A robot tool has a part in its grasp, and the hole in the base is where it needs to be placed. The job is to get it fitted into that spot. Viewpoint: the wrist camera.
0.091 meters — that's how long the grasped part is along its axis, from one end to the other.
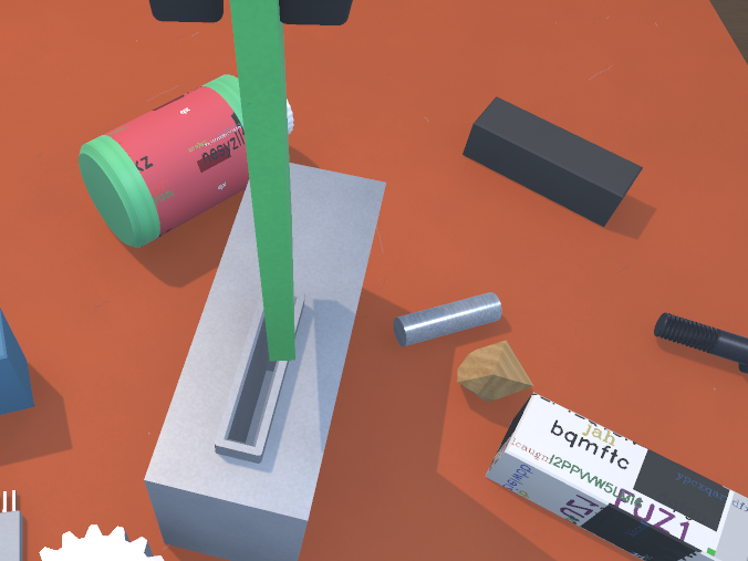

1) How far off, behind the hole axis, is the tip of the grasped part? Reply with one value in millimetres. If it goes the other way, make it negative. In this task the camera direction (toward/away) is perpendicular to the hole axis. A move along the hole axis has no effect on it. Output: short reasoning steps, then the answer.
Tip at (281, 284), hole at (262, 364)
Gap along the axis ≈ 15.6 mm
Pushed straight in, it lands at (278, 325)
Its miss has a component of 40.3 px away from the viewer
Scale that way ≈ 3.77 px/mm
Offset = 40.3 / 3.77 = 10.7 mm
Answer: 10.7
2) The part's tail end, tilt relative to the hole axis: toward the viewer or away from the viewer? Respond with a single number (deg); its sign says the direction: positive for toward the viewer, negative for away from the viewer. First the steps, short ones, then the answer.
Tip at (281, 284)
50 mm back along its center line: (266, 82)
If it were straight, that would be at (297, 86)
The difference has a component of 4.1 px away from the viewer
At about 4.55 px/mm, that's 4.1 / 4.55 = 0.9 mm
Its tail end leans asin(0.9 / 50) = 1° that way, so its tip points toward the viewer
Answer: -1
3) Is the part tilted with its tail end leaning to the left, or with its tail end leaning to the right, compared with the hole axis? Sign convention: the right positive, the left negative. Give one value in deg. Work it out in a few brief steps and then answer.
Tip at (281, 284)
50 mm back along its center line: (266, 82)
If it were straight, that would be at (297, 86)
The difference has a component of 30.7 px to the left
At about 6.6 px/mm, that's 30.7 / 6.6 = 4.7 mm
Its tail end leans asin(4.7 / 50) = 5° that way, so its tip points to the right
Answer: -5
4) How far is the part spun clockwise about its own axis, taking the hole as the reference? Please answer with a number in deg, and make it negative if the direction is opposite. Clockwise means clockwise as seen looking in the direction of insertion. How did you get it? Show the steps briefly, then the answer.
Across its tip, its midline runs from (269, 285) to (293, 284)
Matched to the hole, that would run from (269, 282) to (293, 286)
So it's rolled about 14° anticlockwise
Answer: -14
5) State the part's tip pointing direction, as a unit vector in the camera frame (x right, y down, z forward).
[0.07, 0.48, 0.87]
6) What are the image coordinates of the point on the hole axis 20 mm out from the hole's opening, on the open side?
(265, 314)
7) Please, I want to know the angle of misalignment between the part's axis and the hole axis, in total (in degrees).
5 degrees
